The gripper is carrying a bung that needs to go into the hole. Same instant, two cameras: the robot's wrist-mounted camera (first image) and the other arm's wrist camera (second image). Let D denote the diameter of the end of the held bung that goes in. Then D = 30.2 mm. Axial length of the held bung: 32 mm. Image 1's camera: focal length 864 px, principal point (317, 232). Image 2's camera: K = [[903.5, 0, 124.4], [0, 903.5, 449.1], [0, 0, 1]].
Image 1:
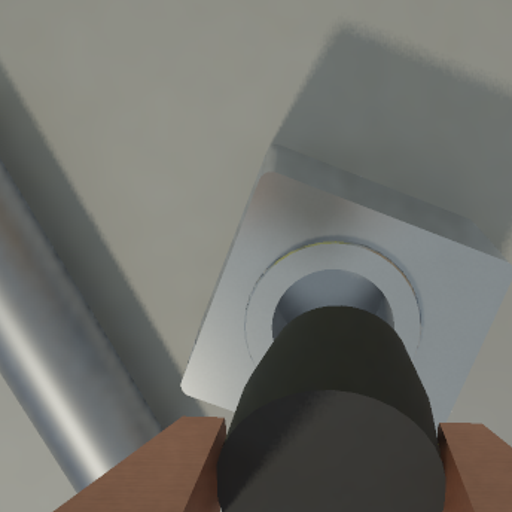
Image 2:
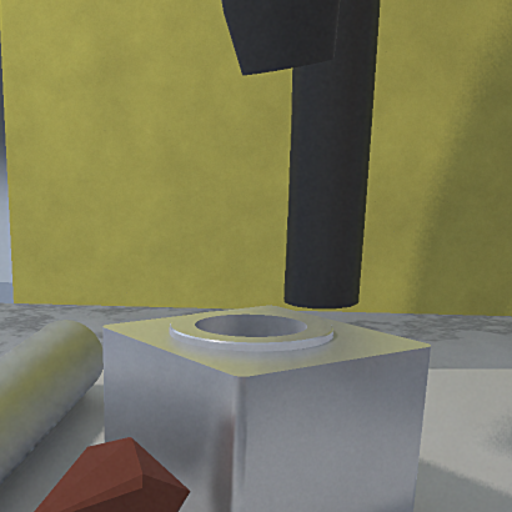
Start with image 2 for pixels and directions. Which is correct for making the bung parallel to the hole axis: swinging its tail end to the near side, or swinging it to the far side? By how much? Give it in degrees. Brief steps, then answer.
If it were straight, the bung would be seen about 93° from end-on
It's seen about 88° from end-on
Its tail end leans 93 - 88 = 5° to the near side, so its leading end points to the far side
So: 5° to the far side

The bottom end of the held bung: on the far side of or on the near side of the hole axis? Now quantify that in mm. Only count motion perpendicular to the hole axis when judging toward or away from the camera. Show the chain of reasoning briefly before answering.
Image 2: leading end at (287, 66), hole at (250, 325)
Image 1: leading end at (338, 368), hole at (333, 328)
Let g be the gap along the axis, d the offset away from image 2's camera, and s the offset to the right in image 2
s ≈ 6.9 mm
In image 2 it looks 68.1 mm out along the axis: 0.98 g + 0.2 d = 68.1
In image 1 it looks 6.9 mm out along the axis: 0.34 g - 0.86 d - 0.38 s = 6.9
Solving: g = 66.4 mm, d = 15.2 mm
So: 15.2 mm to the far side

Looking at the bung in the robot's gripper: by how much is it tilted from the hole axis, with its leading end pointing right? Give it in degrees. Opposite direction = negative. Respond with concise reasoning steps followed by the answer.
Leading end at (287, 66)
10 mm back along its center line: (283, 26)
If it were straight, that would be at (289, 25)
The difference has a component of 5.9 px left
At about 3.88 px/mm, that's 5.9 / 3.88 = 1.5 mm
Its tail end leans asin(1.5 / 10) = 9° that way, so its leading end points right
So: 9

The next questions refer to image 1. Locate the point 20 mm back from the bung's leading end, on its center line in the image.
(333, 438)

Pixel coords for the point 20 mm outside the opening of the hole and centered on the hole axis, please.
(336, 357)

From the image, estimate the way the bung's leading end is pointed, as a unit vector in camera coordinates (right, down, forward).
[0.06, -0.38, 0.92]

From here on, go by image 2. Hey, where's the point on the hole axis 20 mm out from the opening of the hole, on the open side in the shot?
(253, 251)

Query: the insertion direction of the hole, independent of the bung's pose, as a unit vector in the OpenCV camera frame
[0.01, 0.94, 0.33]

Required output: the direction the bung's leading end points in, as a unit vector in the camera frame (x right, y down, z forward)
[0.17, 0.90, 0.39]

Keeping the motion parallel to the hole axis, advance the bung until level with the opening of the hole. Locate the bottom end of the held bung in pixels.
(275, 315)

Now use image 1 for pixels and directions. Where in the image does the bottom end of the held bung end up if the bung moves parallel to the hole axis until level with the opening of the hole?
(326, 264)

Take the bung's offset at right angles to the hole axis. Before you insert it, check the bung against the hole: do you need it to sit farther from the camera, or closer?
Farther
